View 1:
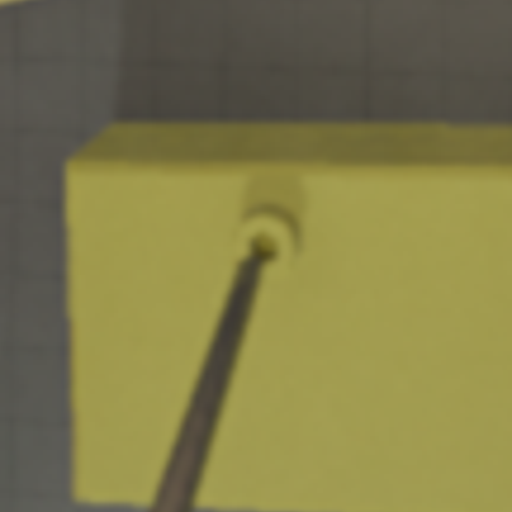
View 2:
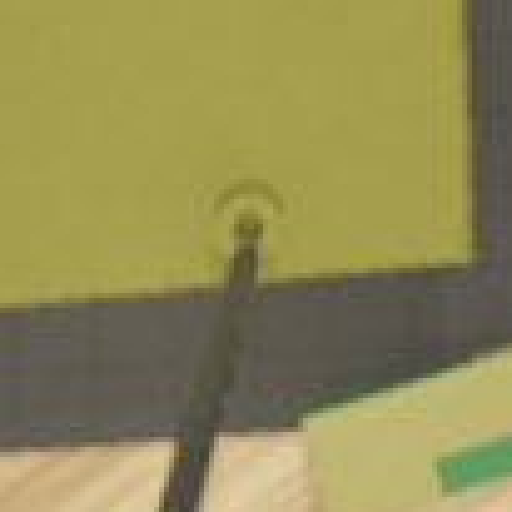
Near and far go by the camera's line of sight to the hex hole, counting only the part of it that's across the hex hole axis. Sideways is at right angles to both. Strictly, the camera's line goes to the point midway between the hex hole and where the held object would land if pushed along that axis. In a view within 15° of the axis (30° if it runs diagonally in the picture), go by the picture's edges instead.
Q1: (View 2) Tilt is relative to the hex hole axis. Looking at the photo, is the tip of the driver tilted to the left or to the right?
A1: To the right.
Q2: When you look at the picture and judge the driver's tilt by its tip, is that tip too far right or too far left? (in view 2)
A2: The tip is too far right.
